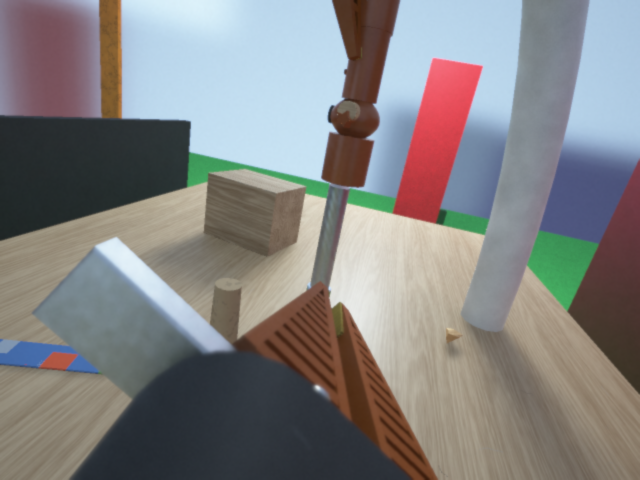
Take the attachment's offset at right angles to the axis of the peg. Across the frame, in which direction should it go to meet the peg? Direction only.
left
